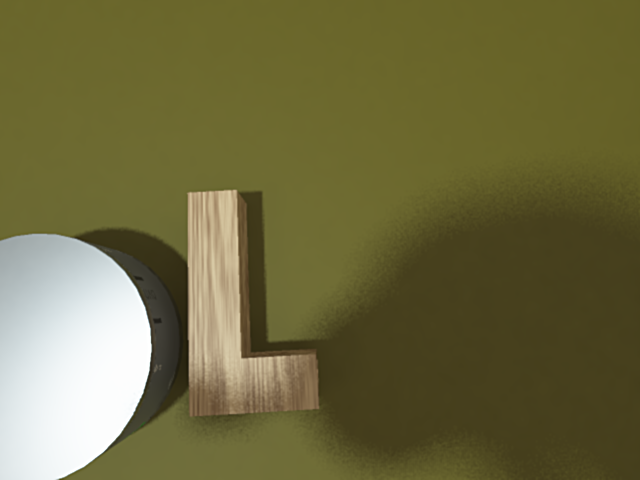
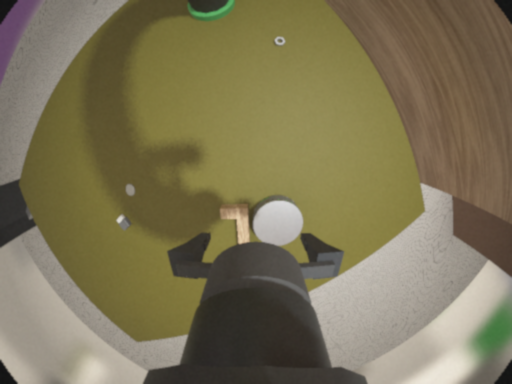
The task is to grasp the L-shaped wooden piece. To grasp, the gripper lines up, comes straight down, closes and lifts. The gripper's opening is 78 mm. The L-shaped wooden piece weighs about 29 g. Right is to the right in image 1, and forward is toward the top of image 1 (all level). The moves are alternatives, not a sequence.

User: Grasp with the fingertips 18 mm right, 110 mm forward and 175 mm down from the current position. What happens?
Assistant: It's held firmly, and lifts cleanly.

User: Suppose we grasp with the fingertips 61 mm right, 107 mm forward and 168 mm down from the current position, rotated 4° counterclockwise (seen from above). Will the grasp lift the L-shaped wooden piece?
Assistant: No.

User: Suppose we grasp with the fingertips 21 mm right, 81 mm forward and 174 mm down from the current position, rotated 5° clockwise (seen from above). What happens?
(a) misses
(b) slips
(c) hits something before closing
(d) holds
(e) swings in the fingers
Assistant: c

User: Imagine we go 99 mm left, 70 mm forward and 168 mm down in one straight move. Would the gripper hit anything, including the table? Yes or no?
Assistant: Yes

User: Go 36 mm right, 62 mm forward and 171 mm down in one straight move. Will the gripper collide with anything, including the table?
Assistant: Yes.

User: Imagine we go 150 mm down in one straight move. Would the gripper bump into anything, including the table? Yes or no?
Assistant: No

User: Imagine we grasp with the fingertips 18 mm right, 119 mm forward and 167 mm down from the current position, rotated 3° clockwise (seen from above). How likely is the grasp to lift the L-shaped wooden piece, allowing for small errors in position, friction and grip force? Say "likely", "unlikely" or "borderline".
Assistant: likely
